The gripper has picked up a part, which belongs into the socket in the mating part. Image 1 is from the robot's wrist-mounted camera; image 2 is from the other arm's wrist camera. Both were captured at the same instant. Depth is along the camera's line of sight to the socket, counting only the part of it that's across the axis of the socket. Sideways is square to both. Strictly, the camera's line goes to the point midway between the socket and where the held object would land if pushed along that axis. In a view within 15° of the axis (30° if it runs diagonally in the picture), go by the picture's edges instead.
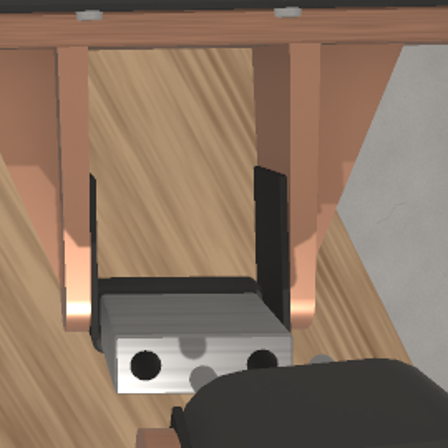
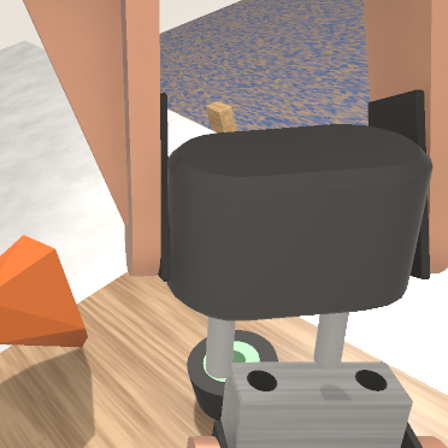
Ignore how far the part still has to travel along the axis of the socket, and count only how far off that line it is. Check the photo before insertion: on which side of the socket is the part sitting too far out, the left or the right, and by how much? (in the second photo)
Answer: The left, 7.2 mm

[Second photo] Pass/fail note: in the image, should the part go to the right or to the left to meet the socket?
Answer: To the right

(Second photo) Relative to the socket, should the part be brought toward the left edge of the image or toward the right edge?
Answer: It should be brought toward the right edge.

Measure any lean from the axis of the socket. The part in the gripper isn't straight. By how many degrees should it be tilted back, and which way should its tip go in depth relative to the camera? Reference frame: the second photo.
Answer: 2°, tip toward the camera

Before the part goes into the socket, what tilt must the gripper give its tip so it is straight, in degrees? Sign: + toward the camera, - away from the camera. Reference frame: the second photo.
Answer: +2°

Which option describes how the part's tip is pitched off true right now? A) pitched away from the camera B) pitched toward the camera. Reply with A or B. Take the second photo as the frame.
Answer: A

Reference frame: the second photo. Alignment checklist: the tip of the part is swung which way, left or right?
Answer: right

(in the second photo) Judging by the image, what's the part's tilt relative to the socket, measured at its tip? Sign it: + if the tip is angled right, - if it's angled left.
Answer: 2°

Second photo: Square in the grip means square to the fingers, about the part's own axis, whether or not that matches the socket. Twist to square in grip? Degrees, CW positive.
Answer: +4°

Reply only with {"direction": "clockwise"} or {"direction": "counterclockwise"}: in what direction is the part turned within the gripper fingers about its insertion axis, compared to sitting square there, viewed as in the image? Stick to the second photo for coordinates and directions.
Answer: {"direction": "counterclockwise"}

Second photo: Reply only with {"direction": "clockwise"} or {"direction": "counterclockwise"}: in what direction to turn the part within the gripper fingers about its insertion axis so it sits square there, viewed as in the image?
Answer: {"direction": "clockwise"}

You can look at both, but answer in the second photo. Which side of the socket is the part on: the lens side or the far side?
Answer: the lens side

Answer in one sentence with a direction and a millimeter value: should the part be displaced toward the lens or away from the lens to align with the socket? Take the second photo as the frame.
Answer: It should be displaced 3.9 mm away from the lens.

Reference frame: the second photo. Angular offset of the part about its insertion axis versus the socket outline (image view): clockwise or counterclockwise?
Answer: counterclockwise

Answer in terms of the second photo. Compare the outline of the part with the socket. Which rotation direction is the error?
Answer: Counterclockwise
